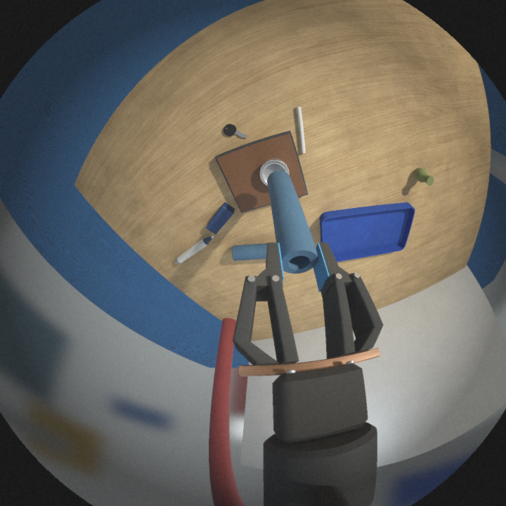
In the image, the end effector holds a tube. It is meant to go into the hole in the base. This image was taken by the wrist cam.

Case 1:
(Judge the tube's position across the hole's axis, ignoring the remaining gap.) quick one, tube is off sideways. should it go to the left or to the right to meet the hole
to the left
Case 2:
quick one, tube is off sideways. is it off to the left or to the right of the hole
to the right
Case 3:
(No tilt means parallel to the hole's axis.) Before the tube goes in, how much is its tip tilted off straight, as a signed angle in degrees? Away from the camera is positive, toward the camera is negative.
-7°
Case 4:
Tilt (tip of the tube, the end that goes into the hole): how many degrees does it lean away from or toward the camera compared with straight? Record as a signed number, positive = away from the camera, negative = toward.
-7°
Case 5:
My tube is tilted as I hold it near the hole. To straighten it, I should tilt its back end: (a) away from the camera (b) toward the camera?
b
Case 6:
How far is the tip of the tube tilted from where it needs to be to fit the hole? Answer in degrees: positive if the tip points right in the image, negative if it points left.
-3°
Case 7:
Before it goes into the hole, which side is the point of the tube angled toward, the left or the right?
It's angled toward the left.
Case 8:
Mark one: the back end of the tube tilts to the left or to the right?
right
